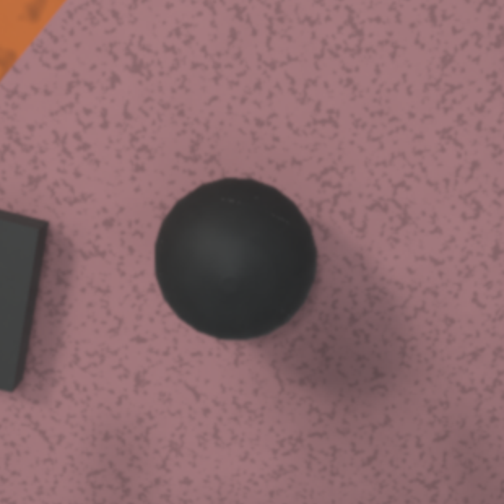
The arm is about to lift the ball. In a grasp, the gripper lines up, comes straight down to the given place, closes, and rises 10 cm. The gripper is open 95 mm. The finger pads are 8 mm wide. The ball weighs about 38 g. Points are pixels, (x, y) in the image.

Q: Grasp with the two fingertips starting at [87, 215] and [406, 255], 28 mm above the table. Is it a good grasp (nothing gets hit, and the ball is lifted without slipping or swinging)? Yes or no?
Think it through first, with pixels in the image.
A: Way in: clear.
The fingers overlap it by 21 mm from their tips.
Width at the pads: 46 mm
Once gripped, the pads press on it about 15° from head-on.
Weight: about 38 g
Center of mass: [236, 259], 9 mm horizontally from the middle of where it's gripped
The pads can hold that.
Answer: Yes
